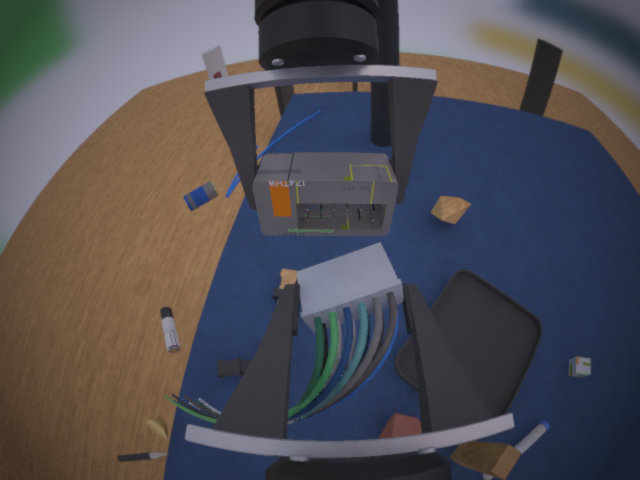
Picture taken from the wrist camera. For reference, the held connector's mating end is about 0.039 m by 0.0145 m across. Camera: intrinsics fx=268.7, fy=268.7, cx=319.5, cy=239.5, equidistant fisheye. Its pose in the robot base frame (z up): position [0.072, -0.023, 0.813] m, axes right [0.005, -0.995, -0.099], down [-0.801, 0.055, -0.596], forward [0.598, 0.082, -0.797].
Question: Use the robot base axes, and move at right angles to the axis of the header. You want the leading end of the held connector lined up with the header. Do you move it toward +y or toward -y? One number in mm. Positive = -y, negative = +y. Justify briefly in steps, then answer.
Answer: Move to the right ≈ 0.7 mm, along [0.00, -1.00, 0.00]
Move further from the camera ≈ -16.2 mm, along [-0.14, 0.00, -0.99]
y: 0.7 × -1.0 + -16.2 × 0.0 = -0.7 mm
Answer: 0.7

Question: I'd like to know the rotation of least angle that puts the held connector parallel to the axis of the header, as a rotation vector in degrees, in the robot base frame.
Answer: [-2, -2, -11]

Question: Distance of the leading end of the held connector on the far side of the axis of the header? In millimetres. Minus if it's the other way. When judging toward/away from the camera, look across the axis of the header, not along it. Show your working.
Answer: Leading end at [342, 266], header at [340, 217]
Gap along the axis ≈ 15.5 mm
Pushed straight in, it lands at [340, 242]
Its miss has a component of 25.1 px further from the camera
Scale that way ≈ 1.55 px/mm
Offset = 25.1 / 1.55 = 16.2 mm
Answer: 16.2

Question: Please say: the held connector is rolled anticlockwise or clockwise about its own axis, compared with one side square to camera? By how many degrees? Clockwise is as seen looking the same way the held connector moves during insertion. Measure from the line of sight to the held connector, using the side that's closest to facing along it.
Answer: anticlockwise, 3 deg

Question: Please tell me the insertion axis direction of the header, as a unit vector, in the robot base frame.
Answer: [0.99, 0.00, -0.14]

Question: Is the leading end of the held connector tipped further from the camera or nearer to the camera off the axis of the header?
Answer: further

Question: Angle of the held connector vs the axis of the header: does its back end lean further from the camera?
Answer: no

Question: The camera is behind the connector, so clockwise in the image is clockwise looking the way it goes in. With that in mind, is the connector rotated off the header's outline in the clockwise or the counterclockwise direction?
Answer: It's rotated off in the counterclockwise direction.

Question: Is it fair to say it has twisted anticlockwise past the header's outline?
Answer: Yes

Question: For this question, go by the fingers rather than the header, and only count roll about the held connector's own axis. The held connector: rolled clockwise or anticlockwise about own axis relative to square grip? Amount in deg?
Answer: anticlockwise, 17 deg

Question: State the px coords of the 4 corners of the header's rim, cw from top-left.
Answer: [295, 203], [386, 204], [381, 229], [298, 229]

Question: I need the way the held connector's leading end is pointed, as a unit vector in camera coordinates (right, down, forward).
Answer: [-0.17, -0.66, 0.73]

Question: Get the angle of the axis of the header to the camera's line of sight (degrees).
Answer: 41 deg

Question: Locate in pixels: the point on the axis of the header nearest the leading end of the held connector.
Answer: [342, 241]

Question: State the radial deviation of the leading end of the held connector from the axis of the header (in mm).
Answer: 16.3 mm
